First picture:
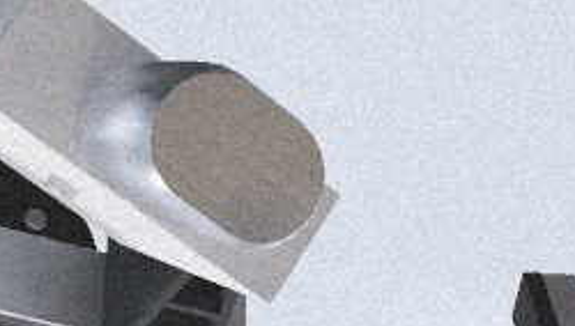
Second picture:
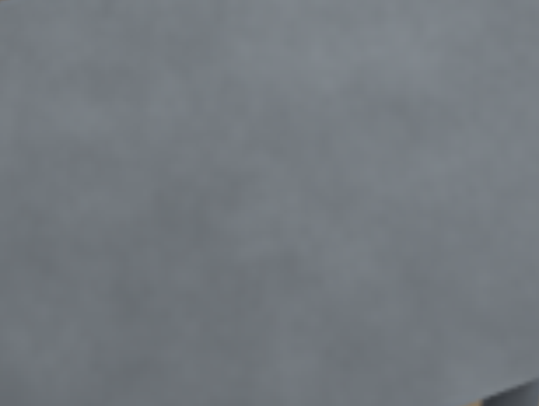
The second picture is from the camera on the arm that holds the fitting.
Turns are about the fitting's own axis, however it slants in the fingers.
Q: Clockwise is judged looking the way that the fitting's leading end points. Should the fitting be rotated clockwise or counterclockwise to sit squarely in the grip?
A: clockwise

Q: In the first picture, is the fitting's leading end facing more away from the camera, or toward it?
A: toward
